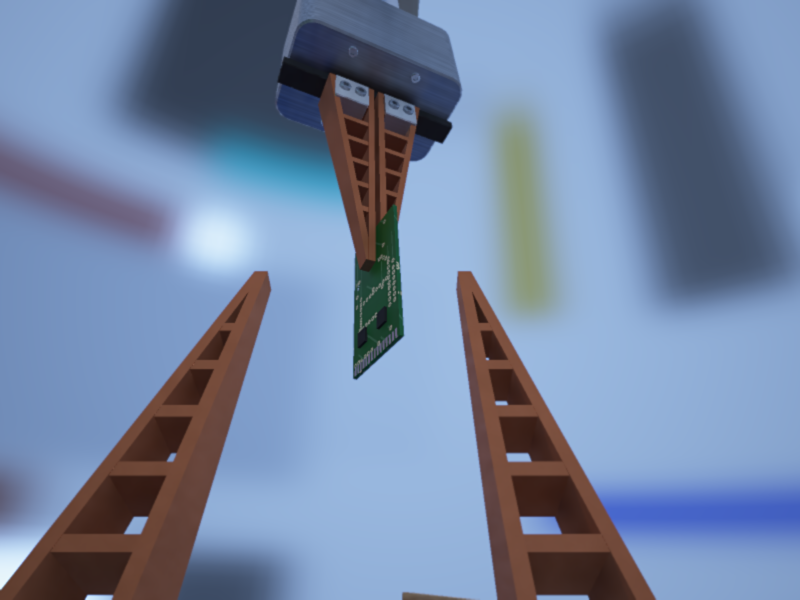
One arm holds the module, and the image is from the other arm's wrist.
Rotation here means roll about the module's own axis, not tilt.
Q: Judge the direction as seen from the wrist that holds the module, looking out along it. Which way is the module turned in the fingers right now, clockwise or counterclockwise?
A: counterclockwise
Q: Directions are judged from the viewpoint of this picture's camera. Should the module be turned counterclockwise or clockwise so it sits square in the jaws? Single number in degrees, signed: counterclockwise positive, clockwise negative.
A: 7
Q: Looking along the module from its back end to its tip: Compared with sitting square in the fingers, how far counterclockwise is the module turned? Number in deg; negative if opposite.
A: 7
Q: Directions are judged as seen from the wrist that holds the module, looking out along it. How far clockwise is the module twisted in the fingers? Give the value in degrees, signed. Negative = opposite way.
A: -7
